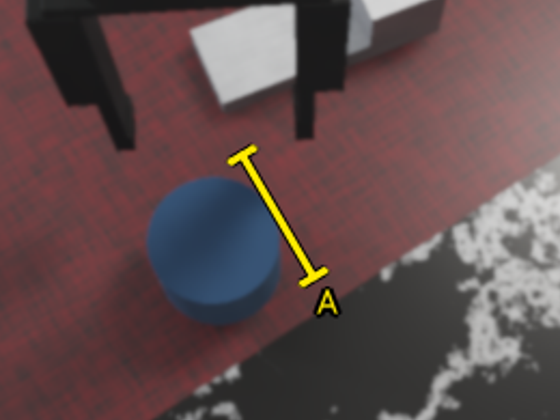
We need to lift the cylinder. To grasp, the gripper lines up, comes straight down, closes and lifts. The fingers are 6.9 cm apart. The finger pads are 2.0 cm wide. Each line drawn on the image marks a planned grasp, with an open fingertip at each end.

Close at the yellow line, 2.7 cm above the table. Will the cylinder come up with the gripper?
No
